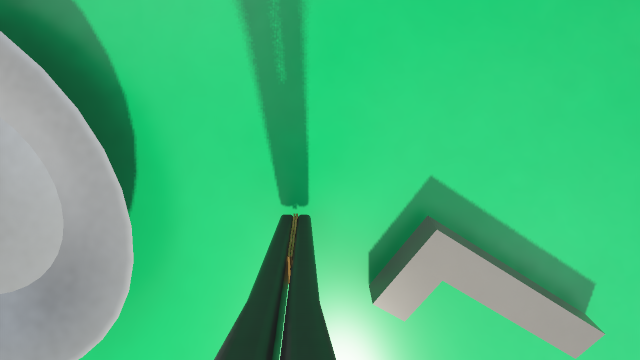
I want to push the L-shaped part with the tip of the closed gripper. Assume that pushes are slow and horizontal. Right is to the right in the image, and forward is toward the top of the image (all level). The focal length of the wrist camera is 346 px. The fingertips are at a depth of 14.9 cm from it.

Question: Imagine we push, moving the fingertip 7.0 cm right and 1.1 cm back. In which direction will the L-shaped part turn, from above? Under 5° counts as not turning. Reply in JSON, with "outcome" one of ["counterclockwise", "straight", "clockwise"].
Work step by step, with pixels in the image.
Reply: The push goes from [296, 225] to [454, 248].
In the image, it goes mostly right.
The center of mass is at [483, 288].
The push's line passes above the center of mass.
Pushing right, above the center of mass, turns it clockwise.
Answer: {"outcome": "clockwise"}
